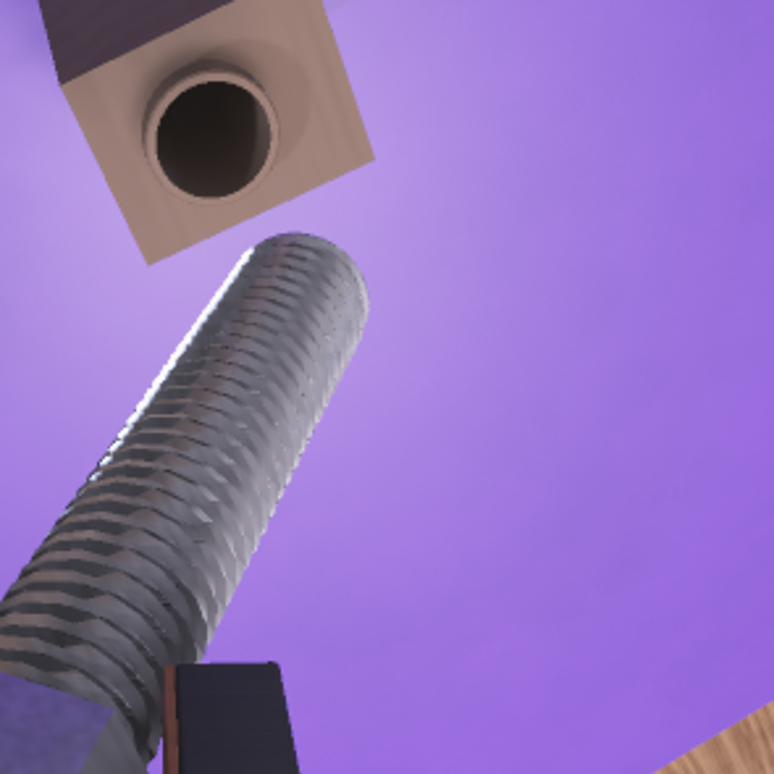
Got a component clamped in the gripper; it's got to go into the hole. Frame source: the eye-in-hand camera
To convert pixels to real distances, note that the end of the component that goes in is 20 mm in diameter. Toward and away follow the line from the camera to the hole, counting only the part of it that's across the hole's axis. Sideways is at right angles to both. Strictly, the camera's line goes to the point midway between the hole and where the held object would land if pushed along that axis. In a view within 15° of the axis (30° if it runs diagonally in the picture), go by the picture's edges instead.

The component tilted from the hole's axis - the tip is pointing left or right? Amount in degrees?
right, 25.2°
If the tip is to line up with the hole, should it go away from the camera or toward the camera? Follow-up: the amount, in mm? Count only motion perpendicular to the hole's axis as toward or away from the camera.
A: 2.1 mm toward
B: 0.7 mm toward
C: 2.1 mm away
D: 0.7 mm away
A
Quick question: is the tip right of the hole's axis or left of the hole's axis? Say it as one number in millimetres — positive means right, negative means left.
1.3
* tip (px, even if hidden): (302, 297)
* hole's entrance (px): (213, 141)
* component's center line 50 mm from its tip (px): (184, 494)
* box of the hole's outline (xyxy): [155, 81, 271, 198]
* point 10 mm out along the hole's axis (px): (224, 161)
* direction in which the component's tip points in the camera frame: [0.30, -0.60, 0.74]
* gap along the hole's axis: 59.6 mm
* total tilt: 27.9°
